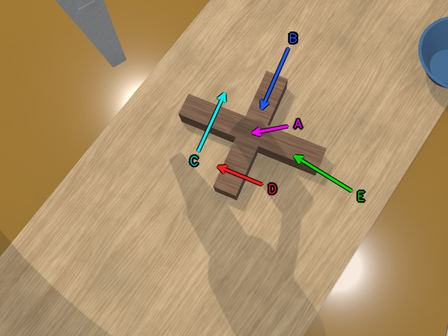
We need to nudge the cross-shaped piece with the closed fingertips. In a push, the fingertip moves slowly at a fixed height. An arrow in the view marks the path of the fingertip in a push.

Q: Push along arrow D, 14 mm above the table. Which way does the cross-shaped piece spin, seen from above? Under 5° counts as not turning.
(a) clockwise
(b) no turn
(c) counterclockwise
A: a
